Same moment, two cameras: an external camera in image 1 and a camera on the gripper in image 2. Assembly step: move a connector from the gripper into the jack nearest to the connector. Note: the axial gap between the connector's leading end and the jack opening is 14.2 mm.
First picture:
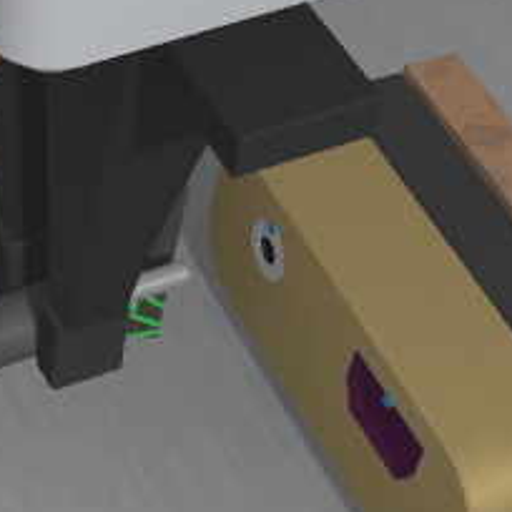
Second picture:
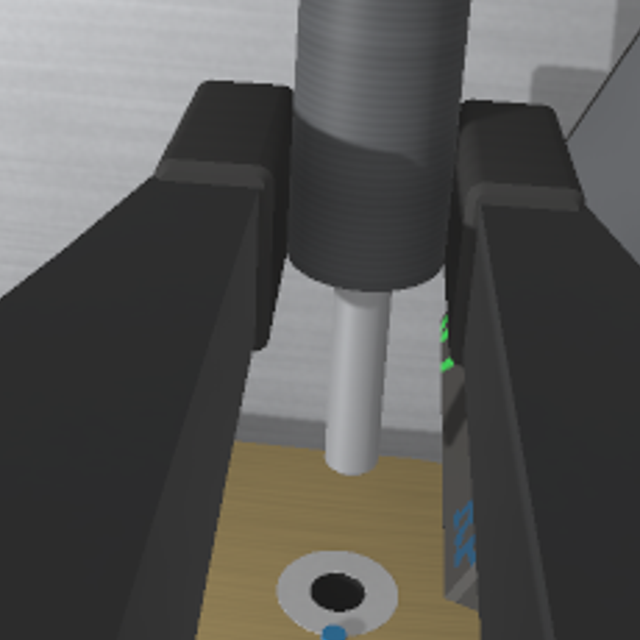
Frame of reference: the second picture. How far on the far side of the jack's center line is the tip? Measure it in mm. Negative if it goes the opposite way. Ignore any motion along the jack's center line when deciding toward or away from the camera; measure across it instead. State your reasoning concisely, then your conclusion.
The second picture: tip at (350, 464), jack at (337, 592)
The first picture: tip at (187, 271), jack at (267, 250)
Let g be the gap along the axis, d the offset away from the second picture's camera, and s the offset to the right in the second picture
s ≈ 0.1 mm
In the second picture it looks 9.8 mm out along the axis: 0.7 g + 0.72 d = 9.8
In the first picture it looks -0.2 mm across the axis (down is positive): 0.61 d - 0.79 s = -0.2
Solving: g = 14.2 mm, d = -0.2 mm
=> -0.2
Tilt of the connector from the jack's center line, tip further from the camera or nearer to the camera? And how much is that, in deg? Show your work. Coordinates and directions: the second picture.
Tip at (350, 464)
30 mm back along its center line: (378, 86)
If it were straight, that would be at (386, 92)
The difference has a component of 6.1 px further from the camera
At about 5.62 px/mm, that's 6.1 / 5.62 = 1.1 mm
Its back end leans asin(1.1 / 30) = 2° that way, so its tip points nearer to the camera
=> nearer, 2°
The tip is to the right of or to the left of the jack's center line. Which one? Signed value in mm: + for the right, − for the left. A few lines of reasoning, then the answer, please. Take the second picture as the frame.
Tip at (350, 464), jack at (337, 592)
Gap along the axis ≈ 14.2 mm
Pushed straight in, it lands at (339, 593)
Its miss has a component of 1.5 px to the right
Scale that way ≈ 12.09 px/mm
Offset = 1.5 / 12.09 = 0.1 mm
=> 0.1
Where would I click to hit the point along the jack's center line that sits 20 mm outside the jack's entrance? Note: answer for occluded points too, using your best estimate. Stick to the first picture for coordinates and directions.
(154, 281)
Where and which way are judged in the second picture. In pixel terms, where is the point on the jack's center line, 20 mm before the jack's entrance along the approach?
(354, 402)
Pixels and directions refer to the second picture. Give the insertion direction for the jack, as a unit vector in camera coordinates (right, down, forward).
[-0.10, 0.90, 0.42]
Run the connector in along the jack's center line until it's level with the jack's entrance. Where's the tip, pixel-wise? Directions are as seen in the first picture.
(267, 249)
